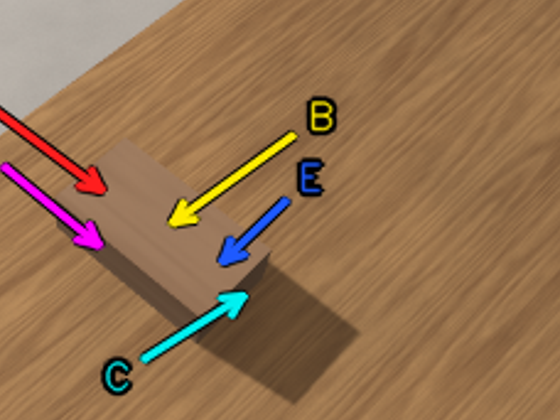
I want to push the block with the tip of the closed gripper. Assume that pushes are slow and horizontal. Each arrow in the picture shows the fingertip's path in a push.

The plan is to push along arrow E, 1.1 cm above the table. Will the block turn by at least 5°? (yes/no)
yes
